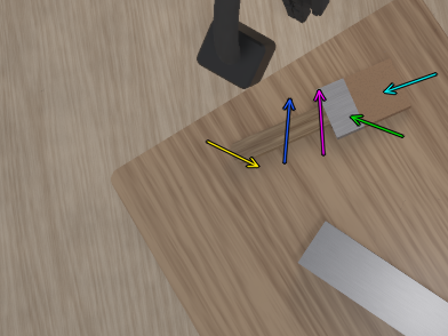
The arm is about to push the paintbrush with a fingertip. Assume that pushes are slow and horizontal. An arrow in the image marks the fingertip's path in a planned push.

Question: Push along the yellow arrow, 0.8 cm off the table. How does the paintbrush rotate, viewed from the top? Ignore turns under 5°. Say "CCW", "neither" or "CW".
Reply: CCW
